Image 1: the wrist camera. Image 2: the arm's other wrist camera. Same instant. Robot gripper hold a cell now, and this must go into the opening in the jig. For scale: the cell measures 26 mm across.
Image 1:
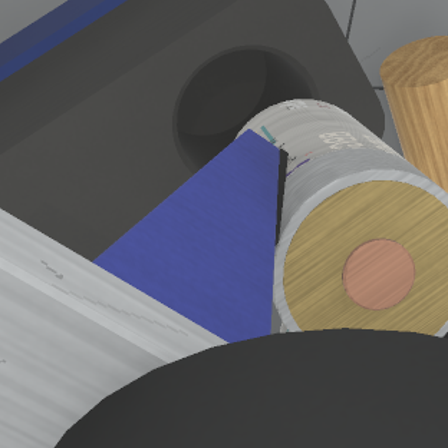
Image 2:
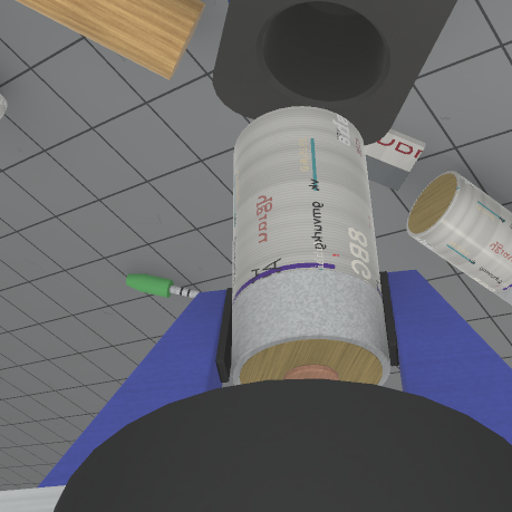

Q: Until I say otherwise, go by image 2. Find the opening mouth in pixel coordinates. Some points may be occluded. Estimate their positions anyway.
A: (322, 57)

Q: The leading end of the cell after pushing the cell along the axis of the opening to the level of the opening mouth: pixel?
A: (318, 57)

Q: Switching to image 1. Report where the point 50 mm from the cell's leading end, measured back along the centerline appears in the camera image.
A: (377, 272)

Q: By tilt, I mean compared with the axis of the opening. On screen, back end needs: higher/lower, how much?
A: Lower, 7.2°

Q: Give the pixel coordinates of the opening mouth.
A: (248, 120)

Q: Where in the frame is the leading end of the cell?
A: (301, 175)

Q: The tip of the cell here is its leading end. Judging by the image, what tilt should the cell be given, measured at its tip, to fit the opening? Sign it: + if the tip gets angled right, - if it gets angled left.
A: -7.9°

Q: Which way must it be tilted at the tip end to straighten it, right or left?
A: left

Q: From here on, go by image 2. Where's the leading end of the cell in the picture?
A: (299, 153)

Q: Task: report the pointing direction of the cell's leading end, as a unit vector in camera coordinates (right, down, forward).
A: [-0.04, -0.82, 0.57]

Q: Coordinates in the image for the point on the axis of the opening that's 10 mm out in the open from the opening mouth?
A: (316, 89)

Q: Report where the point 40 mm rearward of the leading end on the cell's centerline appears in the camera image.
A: (308, 324)

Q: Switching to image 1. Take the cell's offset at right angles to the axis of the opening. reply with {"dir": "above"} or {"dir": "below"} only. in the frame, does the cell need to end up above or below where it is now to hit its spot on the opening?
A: {"dir": "above"}

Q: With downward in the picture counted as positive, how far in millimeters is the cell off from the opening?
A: +1 mm

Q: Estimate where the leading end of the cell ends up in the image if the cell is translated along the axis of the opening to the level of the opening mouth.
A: (252, 123)

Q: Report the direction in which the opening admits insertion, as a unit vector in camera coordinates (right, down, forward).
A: [-0.37, -0.37, 0.85]

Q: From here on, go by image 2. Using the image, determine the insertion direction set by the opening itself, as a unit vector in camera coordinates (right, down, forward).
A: [0.14, -0.82, 0.55]

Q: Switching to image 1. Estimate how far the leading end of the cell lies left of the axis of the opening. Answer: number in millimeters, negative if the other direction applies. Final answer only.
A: -1

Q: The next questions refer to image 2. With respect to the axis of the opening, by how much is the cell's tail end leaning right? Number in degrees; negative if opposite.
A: 10.5

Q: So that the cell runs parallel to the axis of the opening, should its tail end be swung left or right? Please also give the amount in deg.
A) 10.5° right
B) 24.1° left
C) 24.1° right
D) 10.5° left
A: D
